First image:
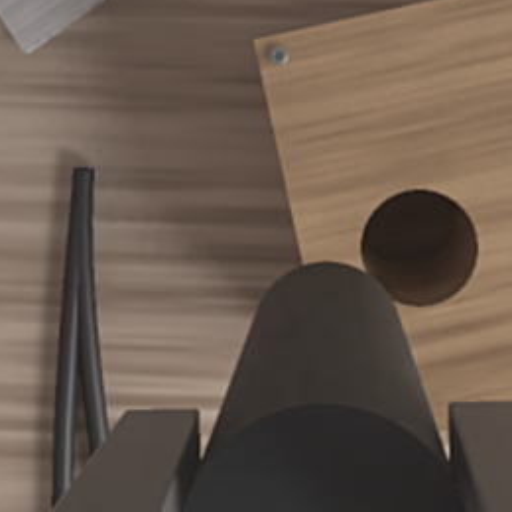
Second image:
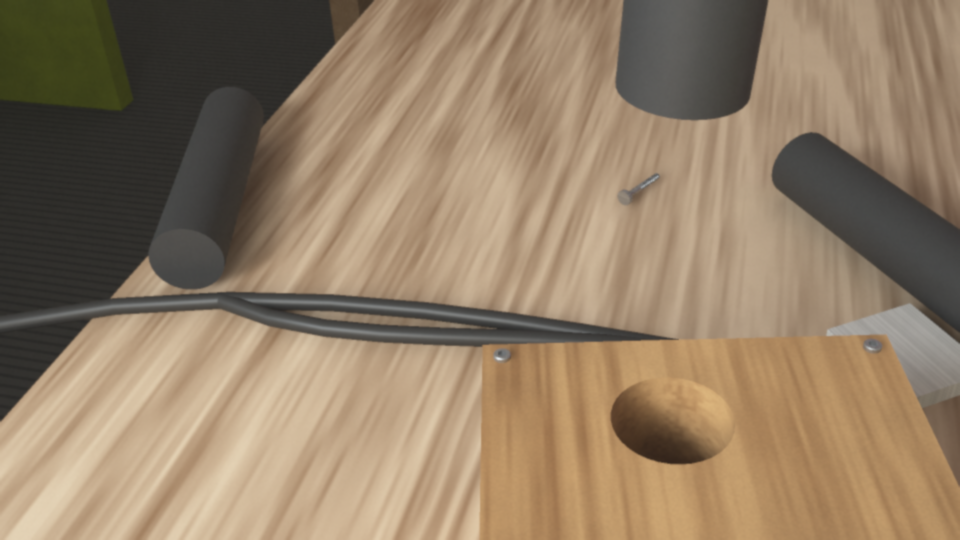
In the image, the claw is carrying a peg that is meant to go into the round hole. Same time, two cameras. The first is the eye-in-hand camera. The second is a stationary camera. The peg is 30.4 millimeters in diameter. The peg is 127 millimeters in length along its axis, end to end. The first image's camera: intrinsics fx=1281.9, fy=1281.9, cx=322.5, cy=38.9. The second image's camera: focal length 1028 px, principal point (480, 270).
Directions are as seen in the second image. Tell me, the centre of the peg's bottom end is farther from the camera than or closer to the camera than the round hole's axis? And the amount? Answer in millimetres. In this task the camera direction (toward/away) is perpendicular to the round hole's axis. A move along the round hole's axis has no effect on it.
Farther, 24 mm
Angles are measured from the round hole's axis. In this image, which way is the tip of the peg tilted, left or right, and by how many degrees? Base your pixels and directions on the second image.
Left, 3.3 degrees
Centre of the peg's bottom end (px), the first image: (326, 337)
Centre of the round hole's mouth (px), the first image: (419, 247)
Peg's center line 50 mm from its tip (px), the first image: (326, 390)
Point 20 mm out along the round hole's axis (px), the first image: (424, 261)
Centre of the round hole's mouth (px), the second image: (672, 419)
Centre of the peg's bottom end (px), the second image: (682, 87)
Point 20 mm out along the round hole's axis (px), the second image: (677, 359)
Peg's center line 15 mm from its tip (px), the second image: (691, 25)
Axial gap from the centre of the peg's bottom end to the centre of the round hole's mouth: 80 mm
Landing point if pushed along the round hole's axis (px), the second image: (661, 355)
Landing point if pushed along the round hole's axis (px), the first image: (328, 266)
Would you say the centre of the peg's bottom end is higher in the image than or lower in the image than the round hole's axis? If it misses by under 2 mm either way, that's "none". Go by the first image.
Lower
